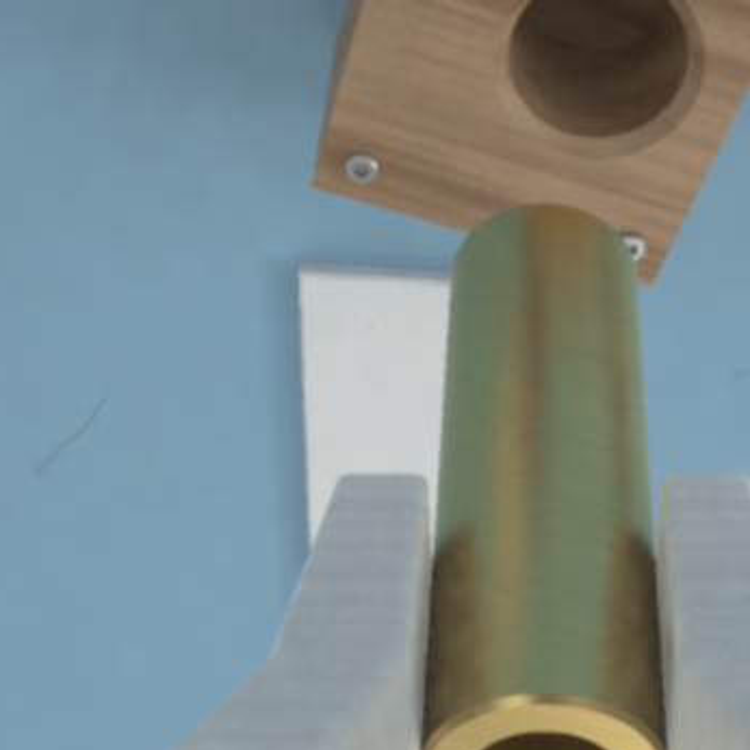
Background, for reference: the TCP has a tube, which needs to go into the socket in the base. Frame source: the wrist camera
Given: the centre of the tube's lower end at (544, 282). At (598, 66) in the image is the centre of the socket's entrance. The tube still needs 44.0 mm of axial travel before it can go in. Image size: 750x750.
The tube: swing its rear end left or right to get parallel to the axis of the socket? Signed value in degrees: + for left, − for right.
0
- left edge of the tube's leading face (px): (451, 285)
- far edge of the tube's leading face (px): (546, 355)
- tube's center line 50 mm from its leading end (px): (544, 639)
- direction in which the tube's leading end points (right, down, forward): [0.00, -0.73, 0.68]
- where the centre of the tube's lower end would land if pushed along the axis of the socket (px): (544, 67)
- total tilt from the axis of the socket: 0 degrees
